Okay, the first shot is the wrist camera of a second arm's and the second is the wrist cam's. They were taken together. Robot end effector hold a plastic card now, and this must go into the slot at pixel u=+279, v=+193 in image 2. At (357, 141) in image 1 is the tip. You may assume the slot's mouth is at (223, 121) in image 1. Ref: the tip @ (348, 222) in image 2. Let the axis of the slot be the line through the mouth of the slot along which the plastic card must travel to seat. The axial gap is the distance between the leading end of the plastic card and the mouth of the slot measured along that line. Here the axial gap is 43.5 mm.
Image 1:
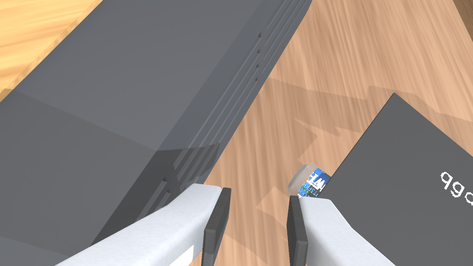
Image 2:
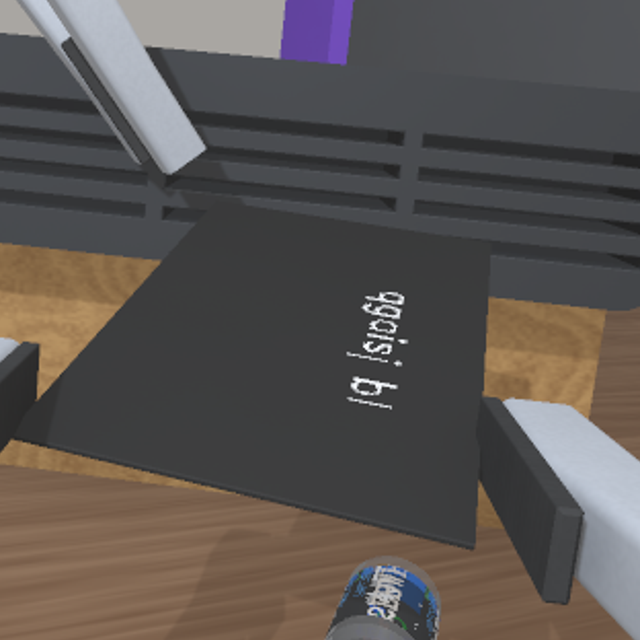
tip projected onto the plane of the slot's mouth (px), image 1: (241, 93)
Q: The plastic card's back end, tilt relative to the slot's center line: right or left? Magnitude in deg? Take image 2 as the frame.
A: left, 13 deg
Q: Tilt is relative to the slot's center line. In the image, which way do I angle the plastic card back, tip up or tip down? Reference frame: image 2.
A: Tip down
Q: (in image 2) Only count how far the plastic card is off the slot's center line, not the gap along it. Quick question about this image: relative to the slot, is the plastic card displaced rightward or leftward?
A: It's displaced rightward.
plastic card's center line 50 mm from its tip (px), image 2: (293, 340)
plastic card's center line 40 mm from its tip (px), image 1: (452, 222)
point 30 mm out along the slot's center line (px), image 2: (278, 205)
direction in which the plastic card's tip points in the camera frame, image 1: [-0.75, -0.65, 0.09]
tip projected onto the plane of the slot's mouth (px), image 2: (335, 201)
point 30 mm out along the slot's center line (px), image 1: (304, 156)
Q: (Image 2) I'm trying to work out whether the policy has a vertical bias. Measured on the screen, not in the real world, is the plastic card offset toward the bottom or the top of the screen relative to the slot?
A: Bottom
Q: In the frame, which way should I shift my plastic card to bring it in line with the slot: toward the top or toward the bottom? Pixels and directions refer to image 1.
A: bottom
